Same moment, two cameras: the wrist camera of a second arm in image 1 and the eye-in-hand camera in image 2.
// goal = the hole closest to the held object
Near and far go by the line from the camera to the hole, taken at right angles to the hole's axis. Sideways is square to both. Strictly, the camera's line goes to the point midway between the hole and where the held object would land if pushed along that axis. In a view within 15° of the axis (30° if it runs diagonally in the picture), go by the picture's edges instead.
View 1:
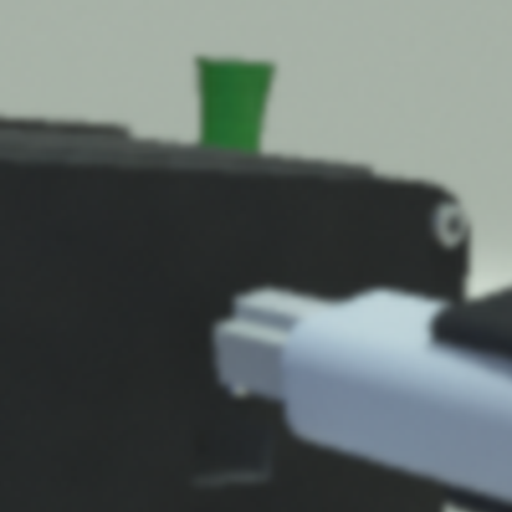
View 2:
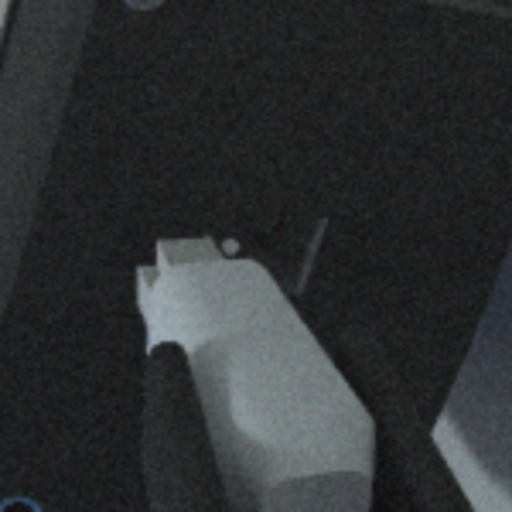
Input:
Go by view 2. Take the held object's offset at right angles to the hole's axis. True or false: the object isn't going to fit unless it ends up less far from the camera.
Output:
False
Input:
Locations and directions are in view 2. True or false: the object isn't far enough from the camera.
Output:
True
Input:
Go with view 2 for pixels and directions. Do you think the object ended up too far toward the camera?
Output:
Yes
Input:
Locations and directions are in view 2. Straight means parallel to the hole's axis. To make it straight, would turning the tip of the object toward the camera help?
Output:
Yes
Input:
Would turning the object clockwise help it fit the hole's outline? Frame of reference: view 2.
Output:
Yes.
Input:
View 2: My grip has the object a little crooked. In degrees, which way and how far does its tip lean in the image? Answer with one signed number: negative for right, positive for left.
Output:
3°
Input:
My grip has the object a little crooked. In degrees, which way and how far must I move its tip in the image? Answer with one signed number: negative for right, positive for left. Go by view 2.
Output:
-3°
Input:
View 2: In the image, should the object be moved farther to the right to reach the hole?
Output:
Yes
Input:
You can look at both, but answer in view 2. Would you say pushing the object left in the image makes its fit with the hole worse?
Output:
Yes
